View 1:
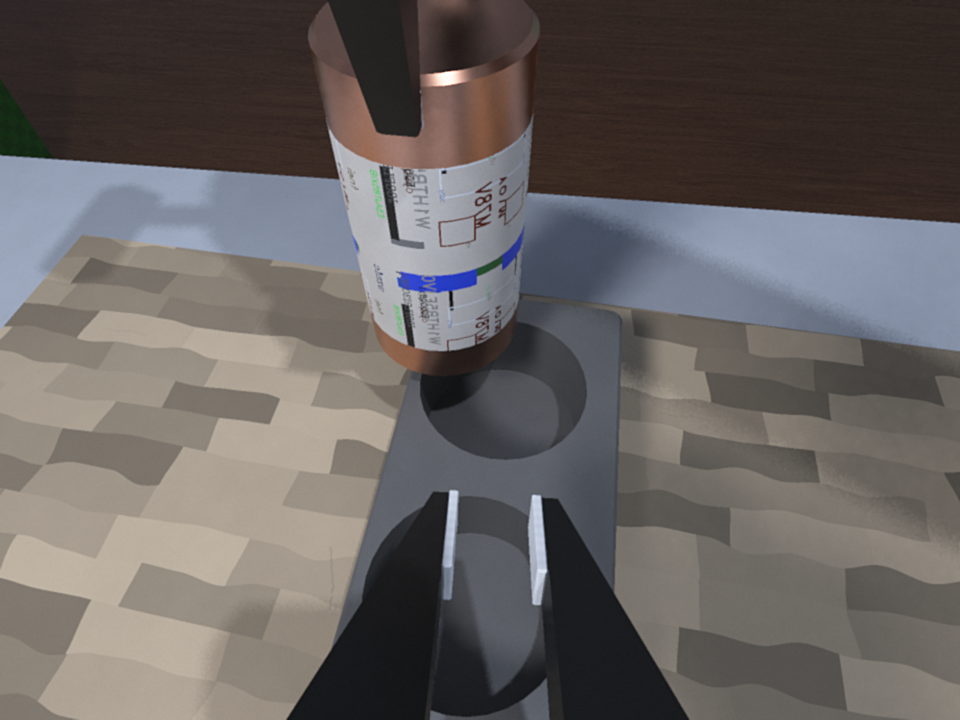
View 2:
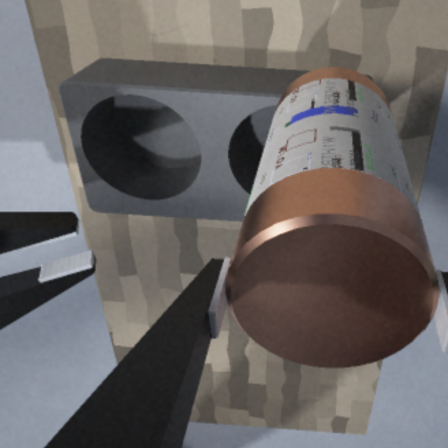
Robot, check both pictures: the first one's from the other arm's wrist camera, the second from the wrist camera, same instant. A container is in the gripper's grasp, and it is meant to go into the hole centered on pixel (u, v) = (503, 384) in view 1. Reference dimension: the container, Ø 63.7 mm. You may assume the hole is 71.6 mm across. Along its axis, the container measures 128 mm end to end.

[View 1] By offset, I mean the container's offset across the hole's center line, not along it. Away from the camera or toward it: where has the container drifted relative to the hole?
Away from it

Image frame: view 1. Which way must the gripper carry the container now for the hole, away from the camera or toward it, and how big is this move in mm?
Toward the camera, 30.0 mm.

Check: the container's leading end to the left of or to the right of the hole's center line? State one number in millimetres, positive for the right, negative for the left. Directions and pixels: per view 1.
-24.9

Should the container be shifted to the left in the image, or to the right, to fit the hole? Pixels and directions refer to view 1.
It should be shifted to the right.
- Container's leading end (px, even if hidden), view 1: [445, 320]
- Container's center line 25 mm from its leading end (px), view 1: [442, 281]
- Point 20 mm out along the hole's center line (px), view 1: [504, 356]
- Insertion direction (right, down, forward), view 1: [0.01, 0.59, 0.80]
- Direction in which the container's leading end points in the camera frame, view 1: [0.01, 0.59, 0.80]
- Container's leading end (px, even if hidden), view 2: [333, 122]
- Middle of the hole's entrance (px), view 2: [287, 160]
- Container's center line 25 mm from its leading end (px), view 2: [332, 143]
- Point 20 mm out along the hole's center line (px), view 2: [284, 177]
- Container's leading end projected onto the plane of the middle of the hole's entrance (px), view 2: [333, 116]
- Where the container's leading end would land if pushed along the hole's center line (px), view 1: [446, 330]

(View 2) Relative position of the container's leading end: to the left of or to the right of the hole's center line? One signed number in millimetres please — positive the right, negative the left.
23.4

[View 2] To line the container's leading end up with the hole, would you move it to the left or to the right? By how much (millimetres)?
Left, 23.4 mm
